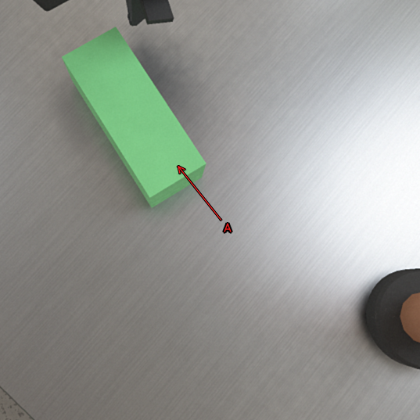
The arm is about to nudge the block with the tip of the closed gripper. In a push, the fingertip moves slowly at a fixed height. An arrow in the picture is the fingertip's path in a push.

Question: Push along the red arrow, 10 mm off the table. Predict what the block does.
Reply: It slides along with almost no turn.
